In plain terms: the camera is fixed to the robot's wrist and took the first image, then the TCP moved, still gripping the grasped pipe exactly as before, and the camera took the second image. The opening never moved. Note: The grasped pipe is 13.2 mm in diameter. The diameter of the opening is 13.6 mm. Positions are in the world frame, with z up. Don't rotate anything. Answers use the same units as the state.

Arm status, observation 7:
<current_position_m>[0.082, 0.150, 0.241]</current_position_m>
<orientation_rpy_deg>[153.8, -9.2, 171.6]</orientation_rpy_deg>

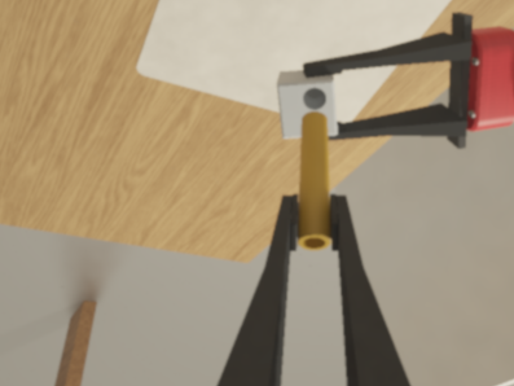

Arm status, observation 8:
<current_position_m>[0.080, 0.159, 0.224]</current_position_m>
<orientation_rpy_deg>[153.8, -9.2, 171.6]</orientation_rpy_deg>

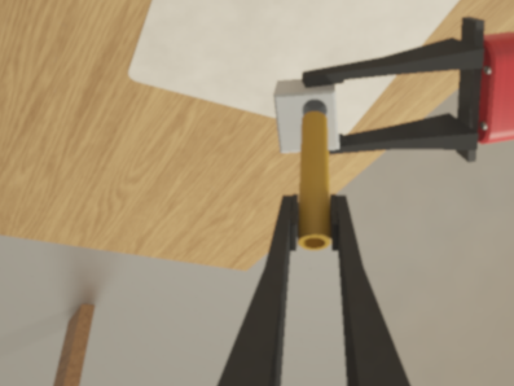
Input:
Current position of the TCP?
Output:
[0.080, 0.159, 0.224]
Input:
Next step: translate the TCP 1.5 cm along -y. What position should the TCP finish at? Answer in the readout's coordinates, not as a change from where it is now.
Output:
[0.080, 0.144, 0.224]
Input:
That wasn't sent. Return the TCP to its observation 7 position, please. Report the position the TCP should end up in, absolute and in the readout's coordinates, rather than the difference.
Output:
[0.082, 0.150, 0.241]
